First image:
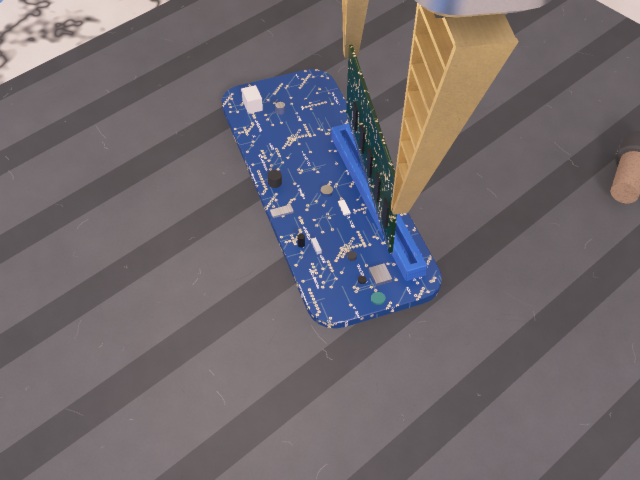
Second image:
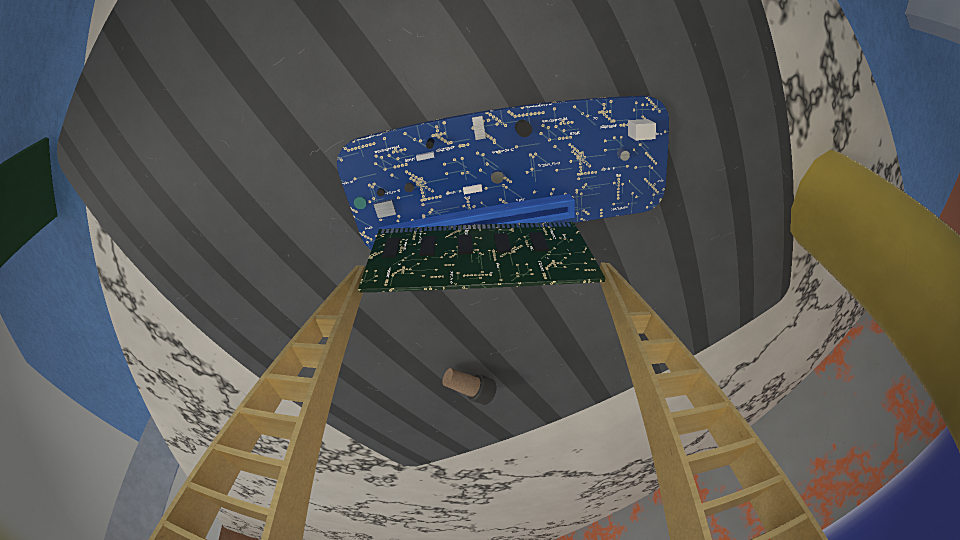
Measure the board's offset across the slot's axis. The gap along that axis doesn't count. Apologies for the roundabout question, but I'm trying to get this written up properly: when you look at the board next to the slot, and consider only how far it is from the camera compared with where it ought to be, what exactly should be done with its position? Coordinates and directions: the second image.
Move it farther from the camera

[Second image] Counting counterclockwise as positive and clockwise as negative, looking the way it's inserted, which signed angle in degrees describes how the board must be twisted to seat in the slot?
9°

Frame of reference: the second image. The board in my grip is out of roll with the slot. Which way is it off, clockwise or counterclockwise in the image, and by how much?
Clockwise, by 9°.

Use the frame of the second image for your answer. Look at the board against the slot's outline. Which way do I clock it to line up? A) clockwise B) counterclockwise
B
